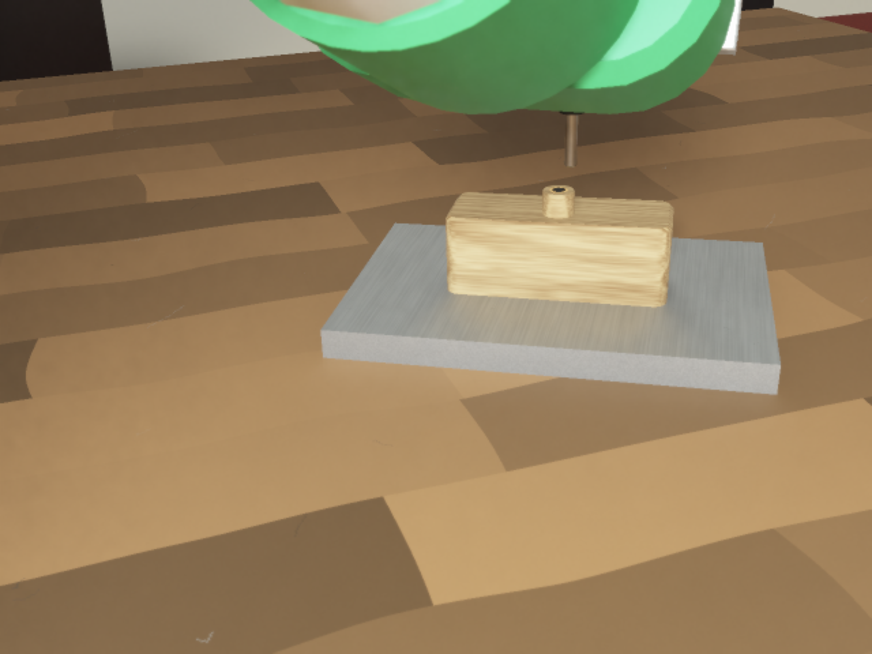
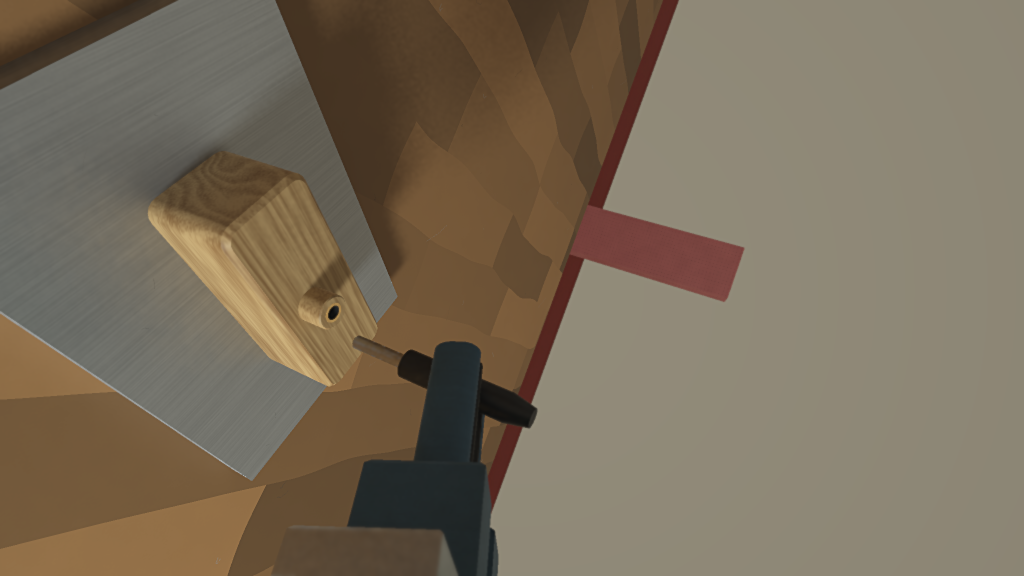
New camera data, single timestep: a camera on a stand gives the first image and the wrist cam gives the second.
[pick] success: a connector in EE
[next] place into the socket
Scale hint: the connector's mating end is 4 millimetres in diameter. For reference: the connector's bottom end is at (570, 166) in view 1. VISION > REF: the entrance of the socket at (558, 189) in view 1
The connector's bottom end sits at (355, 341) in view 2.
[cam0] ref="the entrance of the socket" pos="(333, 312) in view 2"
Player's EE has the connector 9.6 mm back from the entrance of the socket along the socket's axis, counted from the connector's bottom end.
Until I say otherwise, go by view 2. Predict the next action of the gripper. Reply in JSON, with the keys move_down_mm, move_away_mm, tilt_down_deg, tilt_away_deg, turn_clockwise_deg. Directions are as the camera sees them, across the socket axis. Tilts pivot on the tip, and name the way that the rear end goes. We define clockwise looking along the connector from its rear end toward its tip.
{"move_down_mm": -5.0, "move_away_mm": -2.2, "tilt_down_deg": 0, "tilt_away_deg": 0, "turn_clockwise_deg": 0}
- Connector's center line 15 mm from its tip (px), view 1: (571, 120)
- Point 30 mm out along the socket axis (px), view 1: (561, 100)
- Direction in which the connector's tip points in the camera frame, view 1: [0.03, 0.89, 0.45]
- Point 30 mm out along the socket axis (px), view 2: (418, 348)
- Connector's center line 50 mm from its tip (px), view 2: (508, 407)
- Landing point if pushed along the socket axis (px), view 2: (330, 330)
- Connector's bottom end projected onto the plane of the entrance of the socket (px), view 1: (569, 194)
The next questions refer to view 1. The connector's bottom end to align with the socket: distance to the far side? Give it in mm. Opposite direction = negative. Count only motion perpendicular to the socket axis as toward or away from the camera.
4
